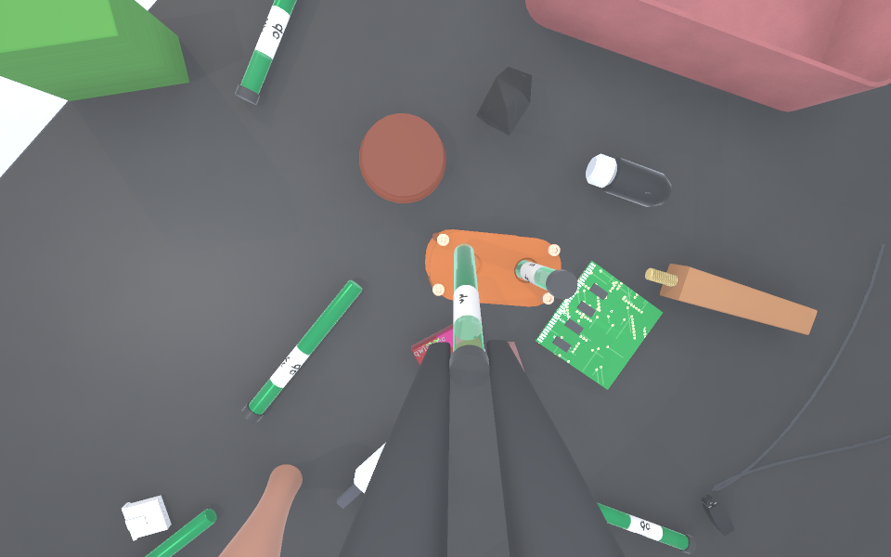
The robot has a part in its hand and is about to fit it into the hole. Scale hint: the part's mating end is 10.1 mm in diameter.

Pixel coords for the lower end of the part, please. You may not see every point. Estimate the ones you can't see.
x=464, y=252
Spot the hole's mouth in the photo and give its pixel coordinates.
x=469, y=265
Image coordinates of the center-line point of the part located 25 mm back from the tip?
x=464, y=271
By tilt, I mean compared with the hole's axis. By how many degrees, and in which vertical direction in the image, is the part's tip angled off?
16° up
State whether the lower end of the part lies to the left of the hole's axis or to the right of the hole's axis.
left
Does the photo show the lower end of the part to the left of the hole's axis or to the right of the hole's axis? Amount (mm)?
4.5 mm left
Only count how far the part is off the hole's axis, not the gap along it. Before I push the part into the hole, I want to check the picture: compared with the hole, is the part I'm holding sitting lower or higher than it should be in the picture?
higher
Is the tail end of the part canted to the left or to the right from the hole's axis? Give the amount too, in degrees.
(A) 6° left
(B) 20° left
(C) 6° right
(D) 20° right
A
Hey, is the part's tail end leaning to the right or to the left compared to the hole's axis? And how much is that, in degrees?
6° left
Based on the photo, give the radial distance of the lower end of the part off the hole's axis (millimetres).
8.9
